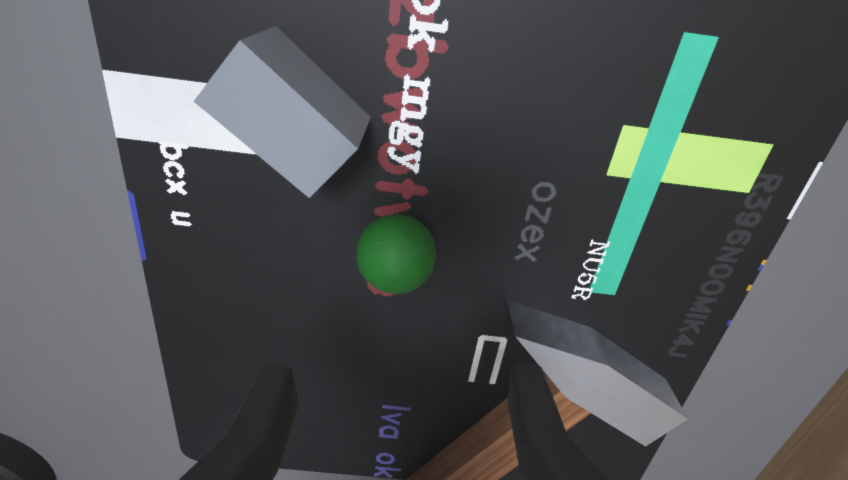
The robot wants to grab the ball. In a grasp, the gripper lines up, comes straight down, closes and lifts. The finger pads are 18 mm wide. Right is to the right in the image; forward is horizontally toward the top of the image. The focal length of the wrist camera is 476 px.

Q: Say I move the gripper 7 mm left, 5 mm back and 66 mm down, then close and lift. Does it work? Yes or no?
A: No

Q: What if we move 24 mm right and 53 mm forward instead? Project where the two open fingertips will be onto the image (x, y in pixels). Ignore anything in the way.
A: [363, 234] and [627, 232]

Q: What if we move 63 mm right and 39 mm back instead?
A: [496, 470] and [687, 471]

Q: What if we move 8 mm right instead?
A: [321, 388] and [535, 388]
